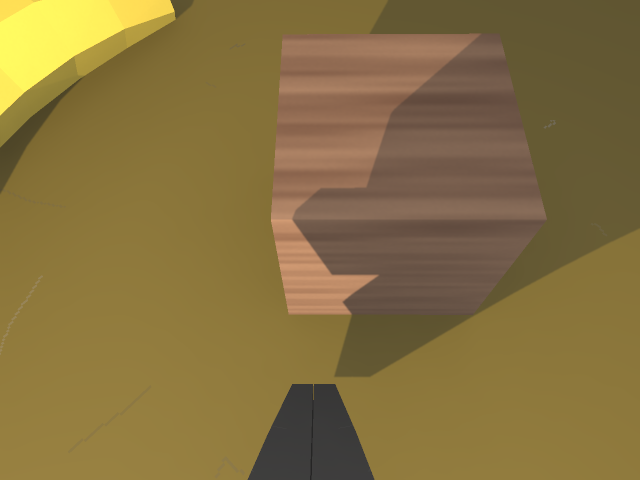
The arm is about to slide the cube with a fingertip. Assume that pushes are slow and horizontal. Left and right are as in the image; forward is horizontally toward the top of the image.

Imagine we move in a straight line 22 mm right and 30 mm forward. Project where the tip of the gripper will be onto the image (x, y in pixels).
[417, 265]

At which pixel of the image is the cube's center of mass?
[385, 185]

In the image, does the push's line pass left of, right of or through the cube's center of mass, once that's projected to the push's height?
Right of it

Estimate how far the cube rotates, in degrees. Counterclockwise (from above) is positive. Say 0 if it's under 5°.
13

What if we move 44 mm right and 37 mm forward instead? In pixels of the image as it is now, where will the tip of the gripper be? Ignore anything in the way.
[516, 235]
